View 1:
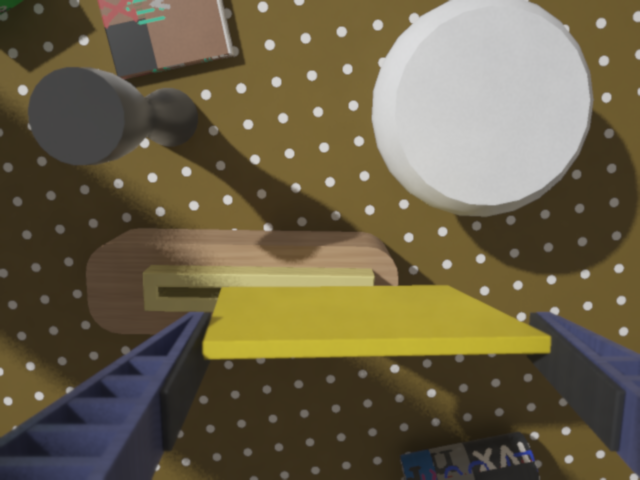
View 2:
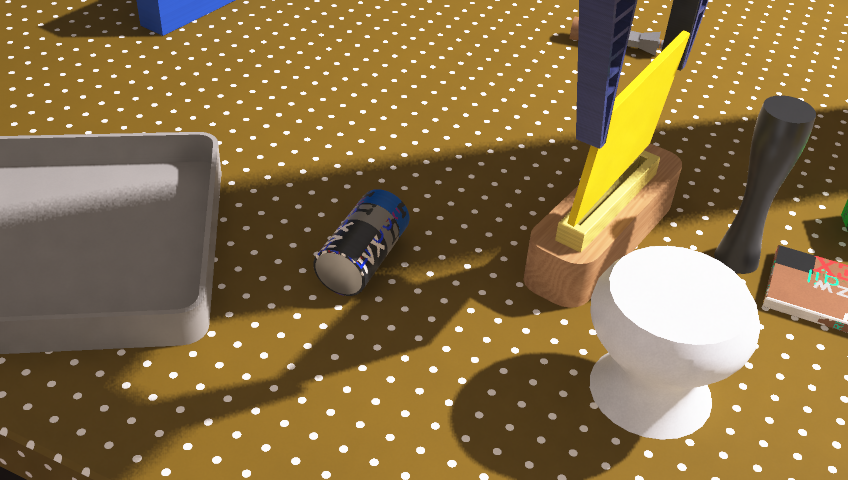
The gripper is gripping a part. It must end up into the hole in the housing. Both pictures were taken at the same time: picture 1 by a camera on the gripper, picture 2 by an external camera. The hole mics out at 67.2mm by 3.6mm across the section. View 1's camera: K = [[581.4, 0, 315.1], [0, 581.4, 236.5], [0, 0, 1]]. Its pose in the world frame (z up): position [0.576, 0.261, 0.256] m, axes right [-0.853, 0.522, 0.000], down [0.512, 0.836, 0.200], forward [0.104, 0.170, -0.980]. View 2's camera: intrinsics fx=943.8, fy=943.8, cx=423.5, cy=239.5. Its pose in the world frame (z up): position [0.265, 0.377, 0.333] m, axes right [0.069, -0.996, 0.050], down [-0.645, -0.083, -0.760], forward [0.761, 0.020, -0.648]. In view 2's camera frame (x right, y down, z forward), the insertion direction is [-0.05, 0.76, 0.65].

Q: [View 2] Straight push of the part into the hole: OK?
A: No. Tilt the part's rear end 4 degrees left and 8 degrees away from the camera, pivoting on its leading end. Shift the part 1.4 mm right and 26.4 mm away from the camera. Then push it straight in.
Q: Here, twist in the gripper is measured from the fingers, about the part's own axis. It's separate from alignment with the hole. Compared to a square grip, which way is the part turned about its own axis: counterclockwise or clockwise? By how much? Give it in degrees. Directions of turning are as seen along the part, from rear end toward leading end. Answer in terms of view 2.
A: Clockwise, 1 degree
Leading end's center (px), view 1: (337, 291)
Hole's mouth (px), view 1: (258, 294)
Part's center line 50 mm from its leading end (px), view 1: (371, 333)
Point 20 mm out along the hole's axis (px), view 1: (252, 313)
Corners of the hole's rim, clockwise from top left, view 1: (157, 287), (359, 290), (359, 300), (157, 297)
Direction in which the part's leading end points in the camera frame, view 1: [-0.10, -0.08, 0.99]
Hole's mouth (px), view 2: (612, 187)
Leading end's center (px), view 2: (610, 181)
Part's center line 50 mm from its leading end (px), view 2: (640, 93)
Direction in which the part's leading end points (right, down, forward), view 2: [-0.09, 0.65, 0.76]
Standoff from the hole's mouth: 21.8 mm
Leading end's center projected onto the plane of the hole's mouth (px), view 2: (601, 220)
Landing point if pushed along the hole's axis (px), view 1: (334, 272)
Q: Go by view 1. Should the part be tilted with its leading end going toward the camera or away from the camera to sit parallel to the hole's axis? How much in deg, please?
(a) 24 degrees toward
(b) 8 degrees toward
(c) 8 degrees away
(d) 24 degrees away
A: b
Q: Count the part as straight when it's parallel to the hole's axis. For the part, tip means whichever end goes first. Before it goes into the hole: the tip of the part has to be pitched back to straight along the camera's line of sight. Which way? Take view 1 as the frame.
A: Toward the lens
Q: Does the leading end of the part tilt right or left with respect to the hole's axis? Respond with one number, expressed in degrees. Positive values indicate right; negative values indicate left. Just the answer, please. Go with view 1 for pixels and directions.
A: -5
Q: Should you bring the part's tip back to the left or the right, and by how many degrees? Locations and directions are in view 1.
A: The right, 5°
